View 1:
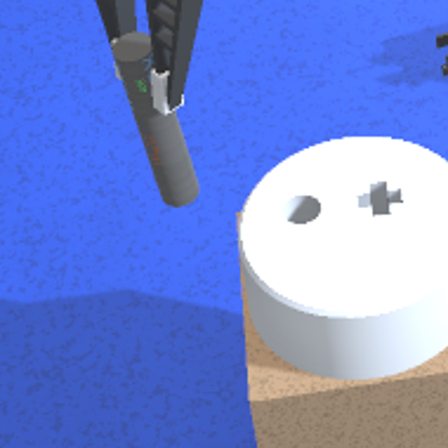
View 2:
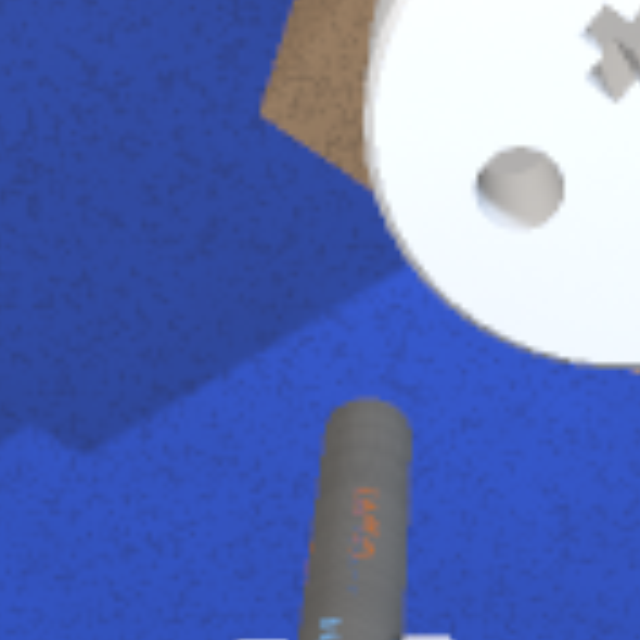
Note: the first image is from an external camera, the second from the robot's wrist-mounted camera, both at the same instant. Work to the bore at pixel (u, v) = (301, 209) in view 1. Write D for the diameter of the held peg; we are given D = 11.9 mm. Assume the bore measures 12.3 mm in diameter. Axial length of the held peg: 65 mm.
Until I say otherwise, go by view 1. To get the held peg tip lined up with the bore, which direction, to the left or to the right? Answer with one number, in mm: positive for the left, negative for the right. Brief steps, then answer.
Tip at [180, 192], bore at [301, 209]
Gap along the axis ≈ 16.3 mm
Pushed straight in, it lands at [187, 227]
Its miss has a component of 116.1 px to the left
Scale that way ≈ 3.23 px/mm
Offset = 116.1 / 3.23 = 35.9 mm
Final answer: -35.9
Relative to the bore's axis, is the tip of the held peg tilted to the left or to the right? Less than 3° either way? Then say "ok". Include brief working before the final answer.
Tip at [180, 192]
50 mm back along its center line: [144, 82]
If it were straight, that would be at [158, 77]
The difference has a component of 14.6 px to the left
At about 3.5 px/mm, that's 14.6 / 3.5 = 4.2 mm
Its back end leans asin(4.2 / 50) = 5° that way, so its tip points to the right
Final answer: Right
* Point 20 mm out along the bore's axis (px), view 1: [296, 166]
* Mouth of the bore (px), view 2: [520, 189]
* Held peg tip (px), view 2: [368, 435]
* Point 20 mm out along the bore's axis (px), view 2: [531, 246]
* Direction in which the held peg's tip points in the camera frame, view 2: [0.03, -0.51, 0.86]
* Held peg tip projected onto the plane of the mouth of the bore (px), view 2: [370, 378]
